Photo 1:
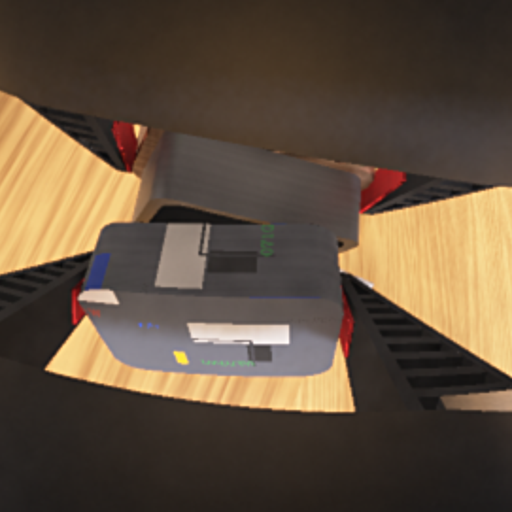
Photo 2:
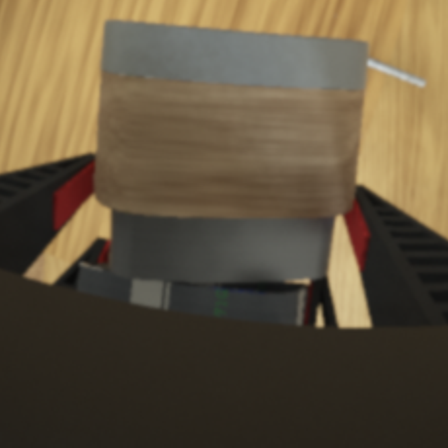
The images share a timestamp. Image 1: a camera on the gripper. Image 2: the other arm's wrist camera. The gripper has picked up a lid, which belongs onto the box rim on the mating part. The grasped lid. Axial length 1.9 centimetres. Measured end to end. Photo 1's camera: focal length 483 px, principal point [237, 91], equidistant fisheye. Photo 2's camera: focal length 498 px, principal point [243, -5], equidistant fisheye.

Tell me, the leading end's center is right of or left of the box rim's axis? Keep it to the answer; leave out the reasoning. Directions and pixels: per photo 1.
Left
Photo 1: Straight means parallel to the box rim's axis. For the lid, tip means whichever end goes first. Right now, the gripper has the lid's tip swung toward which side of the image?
Left
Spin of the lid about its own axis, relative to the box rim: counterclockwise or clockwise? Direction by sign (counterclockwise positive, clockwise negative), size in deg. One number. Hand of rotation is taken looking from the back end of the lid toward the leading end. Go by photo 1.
26.8
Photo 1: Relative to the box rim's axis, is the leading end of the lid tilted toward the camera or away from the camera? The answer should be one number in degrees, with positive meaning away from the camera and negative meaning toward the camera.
22.4
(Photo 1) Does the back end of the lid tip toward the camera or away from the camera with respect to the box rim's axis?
Toward
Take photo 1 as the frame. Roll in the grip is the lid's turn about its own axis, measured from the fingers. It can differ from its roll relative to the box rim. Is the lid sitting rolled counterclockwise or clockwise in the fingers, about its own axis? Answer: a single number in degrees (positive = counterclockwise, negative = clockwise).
5.4
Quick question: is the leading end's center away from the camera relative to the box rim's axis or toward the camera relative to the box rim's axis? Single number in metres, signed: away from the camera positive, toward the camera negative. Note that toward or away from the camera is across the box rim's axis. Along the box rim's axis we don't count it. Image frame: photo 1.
0.0008
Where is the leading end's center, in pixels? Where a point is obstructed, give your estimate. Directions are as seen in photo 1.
[220, 276]
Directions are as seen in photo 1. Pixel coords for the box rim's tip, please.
[238, 240]
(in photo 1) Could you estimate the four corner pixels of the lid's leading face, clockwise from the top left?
[91, 219], [339, 222], [327, 315], [133, 310]
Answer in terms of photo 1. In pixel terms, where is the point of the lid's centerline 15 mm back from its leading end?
[215, 326]
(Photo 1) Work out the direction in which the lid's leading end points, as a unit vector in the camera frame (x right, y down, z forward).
[0.07, -0.57, 0.82]
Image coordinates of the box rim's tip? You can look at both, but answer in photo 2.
[214, 249]
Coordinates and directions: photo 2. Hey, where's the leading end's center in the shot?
[200, 278]
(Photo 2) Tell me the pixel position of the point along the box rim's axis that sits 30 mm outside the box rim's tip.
[207, 337]
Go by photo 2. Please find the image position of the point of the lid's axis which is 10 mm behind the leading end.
[197, 311]
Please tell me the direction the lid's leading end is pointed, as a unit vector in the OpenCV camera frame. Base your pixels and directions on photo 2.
[0.08, -0.88, 0.47]
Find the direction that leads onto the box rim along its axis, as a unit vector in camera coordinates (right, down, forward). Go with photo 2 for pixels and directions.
[0.08, -0.99, 0.10]
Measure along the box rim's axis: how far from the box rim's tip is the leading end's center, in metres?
0.0102 m
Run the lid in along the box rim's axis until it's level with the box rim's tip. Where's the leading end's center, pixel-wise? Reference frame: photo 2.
[203, 246]
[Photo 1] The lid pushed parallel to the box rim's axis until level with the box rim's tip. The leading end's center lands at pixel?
[226, 239]
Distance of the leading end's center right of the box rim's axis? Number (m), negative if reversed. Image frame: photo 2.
-0.0031
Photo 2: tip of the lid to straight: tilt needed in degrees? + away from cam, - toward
-22.4°
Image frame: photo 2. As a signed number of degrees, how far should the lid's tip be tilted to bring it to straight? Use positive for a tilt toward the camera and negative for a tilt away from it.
+22.4°
